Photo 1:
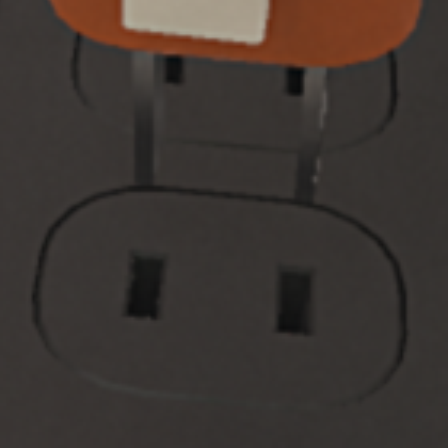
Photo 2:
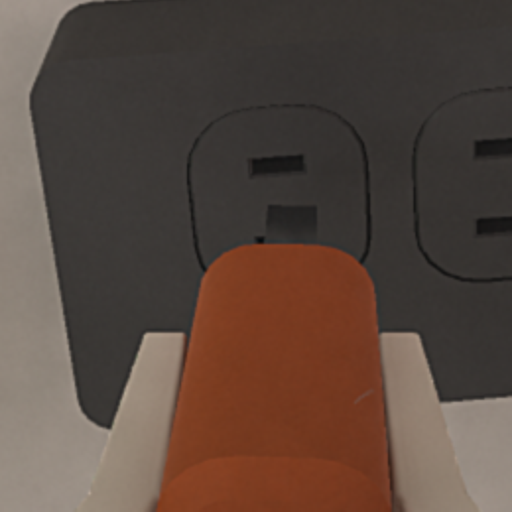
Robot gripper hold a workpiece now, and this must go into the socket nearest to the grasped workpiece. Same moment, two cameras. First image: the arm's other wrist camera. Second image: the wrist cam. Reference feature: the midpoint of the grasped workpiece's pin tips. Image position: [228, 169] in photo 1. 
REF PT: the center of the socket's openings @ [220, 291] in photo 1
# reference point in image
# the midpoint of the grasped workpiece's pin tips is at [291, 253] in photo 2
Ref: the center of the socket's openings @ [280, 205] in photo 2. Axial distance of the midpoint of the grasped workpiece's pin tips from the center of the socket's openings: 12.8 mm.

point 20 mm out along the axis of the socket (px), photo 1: [245, 110]
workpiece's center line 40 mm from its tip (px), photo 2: [279, 473]
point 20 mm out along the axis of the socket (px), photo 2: [285, 292]
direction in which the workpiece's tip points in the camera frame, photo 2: [0.01, -0.28, 0.96]
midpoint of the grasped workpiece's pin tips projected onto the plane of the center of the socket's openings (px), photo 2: [288, 201]
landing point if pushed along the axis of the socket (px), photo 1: [213, 281]
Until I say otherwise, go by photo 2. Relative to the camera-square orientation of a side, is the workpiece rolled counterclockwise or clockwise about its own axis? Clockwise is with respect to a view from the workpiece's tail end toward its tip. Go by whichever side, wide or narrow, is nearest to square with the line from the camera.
counterclockwise
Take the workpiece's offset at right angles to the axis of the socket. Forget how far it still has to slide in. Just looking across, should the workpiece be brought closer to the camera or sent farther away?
farther away
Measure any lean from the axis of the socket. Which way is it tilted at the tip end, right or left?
right
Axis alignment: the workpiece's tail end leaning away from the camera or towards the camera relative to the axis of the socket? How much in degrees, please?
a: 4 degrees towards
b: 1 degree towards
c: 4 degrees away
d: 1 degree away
a
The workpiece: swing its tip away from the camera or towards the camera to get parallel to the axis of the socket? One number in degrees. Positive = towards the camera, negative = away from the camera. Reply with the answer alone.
4
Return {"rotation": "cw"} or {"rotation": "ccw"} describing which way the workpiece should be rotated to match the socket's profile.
{"rotation": "ccw"}
